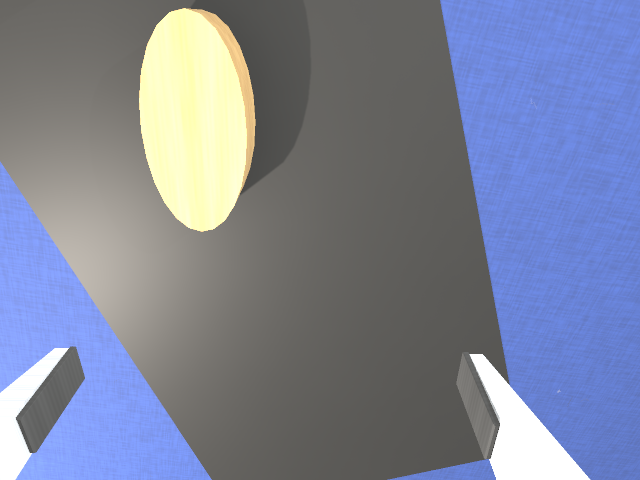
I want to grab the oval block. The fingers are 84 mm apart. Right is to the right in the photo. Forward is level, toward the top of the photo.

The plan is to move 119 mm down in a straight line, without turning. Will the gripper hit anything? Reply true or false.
false
